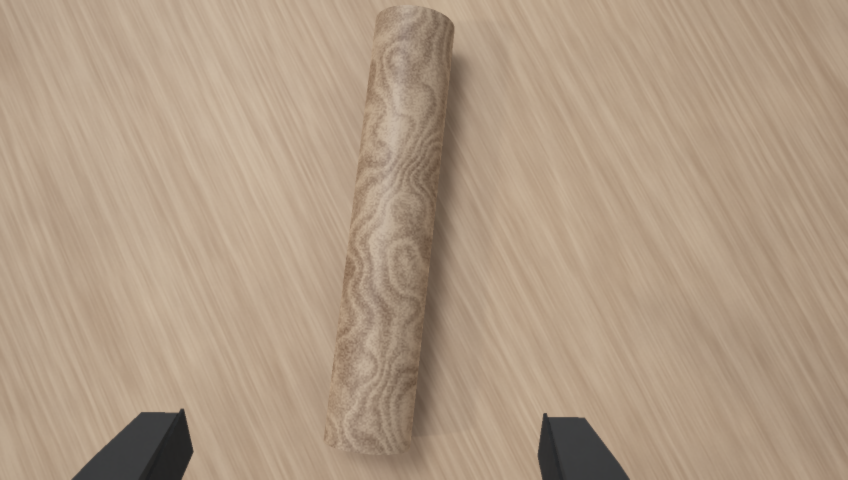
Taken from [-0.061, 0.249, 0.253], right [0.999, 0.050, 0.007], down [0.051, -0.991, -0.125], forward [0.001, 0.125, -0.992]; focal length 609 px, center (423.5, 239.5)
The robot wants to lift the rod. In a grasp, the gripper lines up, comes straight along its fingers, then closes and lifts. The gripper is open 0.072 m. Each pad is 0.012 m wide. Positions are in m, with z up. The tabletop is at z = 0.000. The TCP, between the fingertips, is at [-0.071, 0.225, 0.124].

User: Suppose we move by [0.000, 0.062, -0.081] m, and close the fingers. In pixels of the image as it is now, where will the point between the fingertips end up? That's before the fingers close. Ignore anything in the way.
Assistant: [395, 205]

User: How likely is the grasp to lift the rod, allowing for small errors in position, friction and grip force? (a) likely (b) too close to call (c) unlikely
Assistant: c

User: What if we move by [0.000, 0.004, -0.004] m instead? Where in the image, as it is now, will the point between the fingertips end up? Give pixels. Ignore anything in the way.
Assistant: [367, 411]

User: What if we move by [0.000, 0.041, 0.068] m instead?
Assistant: [331, 144]

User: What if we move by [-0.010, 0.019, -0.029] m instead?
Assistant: [339, 330]

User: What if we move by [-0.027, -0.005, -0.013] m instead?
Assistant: [249, 440]

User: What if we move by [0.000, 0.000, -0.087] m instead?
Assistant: [387, 385]

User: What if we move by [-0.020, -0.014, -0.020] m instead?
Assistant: [283, 472]
